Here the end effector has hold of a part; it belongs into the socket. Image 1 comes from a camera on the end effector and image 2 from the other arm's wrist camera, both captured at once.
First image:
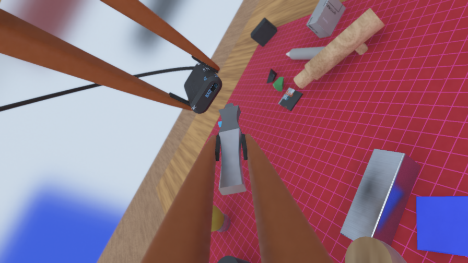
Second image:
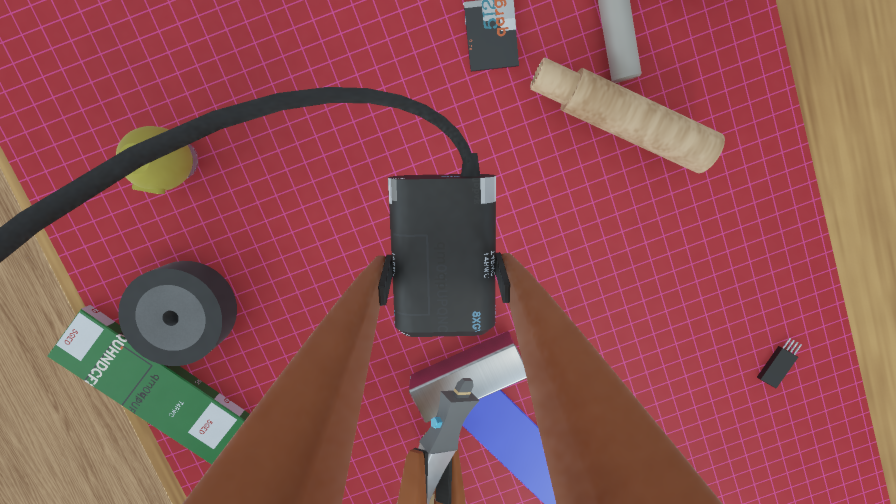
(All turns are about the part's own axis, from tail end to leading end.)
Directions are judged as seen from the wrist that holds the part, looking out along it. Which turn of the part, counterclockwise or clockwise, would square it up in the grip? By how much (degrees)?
Clockwise, 14.5°

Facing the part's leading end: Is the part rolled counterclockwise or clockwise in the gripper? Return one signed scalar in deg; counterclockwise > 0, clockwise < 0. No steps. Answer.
-14.5

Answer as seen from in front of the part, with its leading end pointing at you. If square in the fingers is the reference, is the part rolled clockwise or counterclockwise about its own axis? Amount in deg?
Clockwise, 14.5°

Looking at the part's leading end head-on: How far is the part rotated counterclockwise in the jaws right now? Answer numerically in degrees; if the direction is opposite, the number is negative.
-14.5

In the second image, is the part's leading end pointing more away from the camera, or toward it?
Toward
